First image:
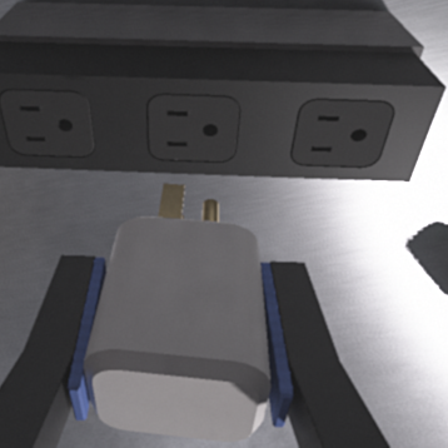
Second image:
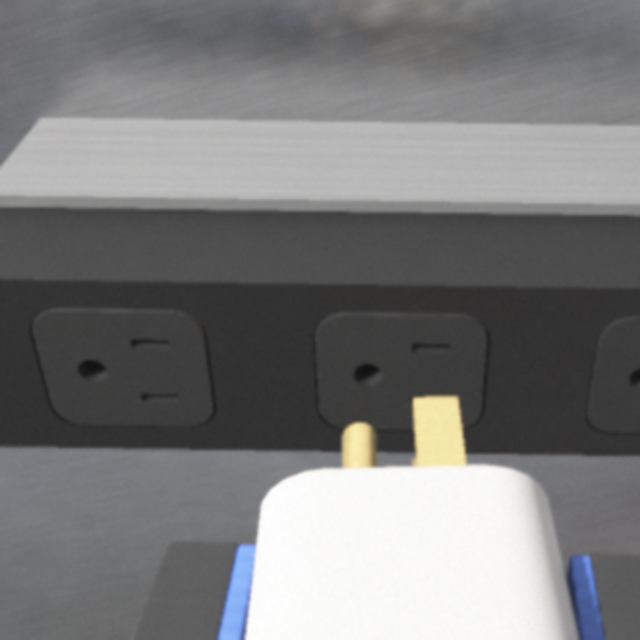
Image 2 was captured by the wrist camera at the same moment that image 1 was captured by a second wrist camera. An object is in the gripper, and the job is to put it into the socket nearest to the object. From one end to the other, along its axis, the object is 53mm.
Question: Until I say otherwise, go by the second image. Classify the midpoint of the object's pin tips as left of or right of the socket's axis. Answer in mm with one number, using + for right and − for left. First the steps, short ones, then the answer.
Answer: Tip at (399, 431), socket at (401, 375)
Gap along the axis ≈ 22.3 mm
Pushed straight in, it lands at (401, 332)
Its miss has a component of 0.8 px left
Scale that way ≈ 5.77 px/mm
Offset = 0.8 / 5.77 = 0.1 mm
Final answer: -0.1
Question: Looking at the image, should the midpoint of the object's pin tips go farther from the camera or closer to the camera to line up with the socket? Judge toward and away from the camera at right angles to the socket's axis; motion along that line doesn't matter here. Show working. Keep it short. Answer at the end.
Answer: The second image: tip at (399, 431), socket at (401, 375)
The first image: tip at (191, 201), socket at (192, 129)
Let g be the gap along the axis, d the offset away from the second image's camera, and s the offset to the right in the second image
s ≈ -0.1 mm
In the second image it looks 8.2 mm out along the axis: 0.69 g + 0.73 d = 8.2
In the first image it looks 21.4 mm out along the axis: 0.61 g - 0.79 d - 0.01 s = 21.4
Solving: g = 22.3 mm, d = -9.9 mm
Final answer: farther
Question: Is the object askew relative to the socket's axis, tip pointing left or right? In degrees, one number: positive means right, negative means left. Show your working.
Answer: Tip at (399, 431)
30 mm back along its center line: (408, 622)
If it were straight, that would be at (396, 622)
The difference has a component of 12.2 px right
At about 8.4 px/mm, that's 12.2 / 8.4 = 1.5 mm
Its tail end leans asin(1.5 / 30) = 3° that way, so its tip points left
Final answer: -3
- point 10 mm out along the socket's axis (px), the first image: (192, 149)
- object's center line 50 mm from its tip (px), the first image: (175, 390)
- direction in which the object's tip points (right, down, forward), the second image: [-0.04, -0.51, 0.86]
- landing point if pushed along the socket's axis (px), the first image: (192, 152)
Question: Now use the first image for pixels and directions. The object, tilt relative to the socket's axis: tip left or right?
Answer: right
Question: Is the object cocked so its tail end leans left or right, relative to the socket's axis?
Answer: left
